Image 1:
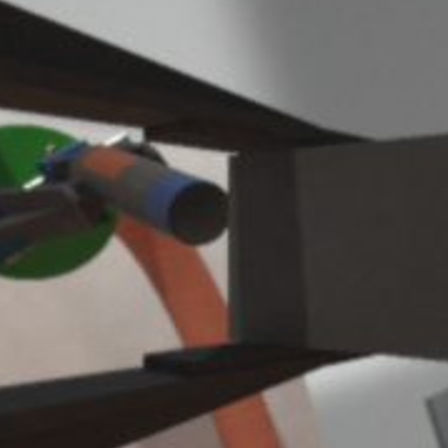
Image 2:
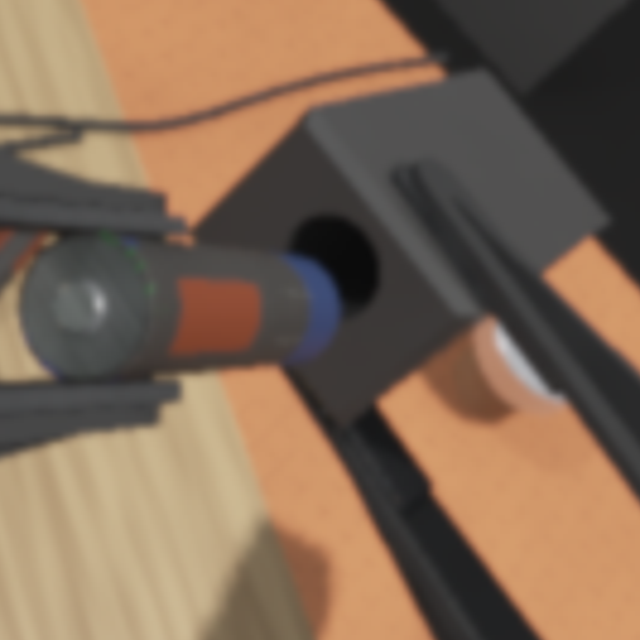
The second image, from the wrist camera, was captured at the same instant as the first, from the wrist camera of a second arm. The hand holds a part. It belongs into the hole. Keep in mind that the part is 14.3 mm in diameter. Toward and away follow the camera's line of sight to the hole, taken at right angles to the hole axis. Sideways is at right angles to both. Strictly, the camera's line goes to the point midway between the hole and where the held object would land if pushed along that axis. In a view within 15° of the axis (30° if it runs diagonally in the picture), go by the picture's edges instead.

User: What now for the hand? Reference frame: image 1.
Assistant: Swing the part's back end 14° down in the image and 8° towards the camera, pivoting on its tip. Shift the part 5.2 mm down in the image and 3.8 mm away from the camera. Then slide it straight in.
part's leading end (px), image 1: (202, 214)
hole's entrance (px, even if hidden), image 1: (304, 236)
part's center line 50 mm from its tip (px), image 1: (99, 171)
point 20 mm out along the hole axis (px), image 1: (235, 237)
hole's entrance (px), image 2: (330, 267)
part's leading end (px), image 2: (288, 310)
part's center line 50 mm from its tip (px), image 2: (82, 306)
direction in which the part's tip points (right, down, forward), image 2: [0.29, 0.04, 0.96]
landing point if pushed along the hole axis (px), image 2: (369, 269)
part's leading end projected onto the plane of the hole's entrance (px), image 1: (288, 210)

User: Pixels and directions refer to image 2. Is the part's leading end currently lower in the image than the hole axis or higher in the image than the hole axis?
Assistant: lower

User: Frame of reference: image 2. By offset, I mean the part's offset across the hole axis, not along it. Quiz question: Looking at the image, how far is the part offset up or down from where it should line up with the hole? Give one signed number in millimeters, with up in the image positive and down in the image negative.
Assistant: -2.7 mm
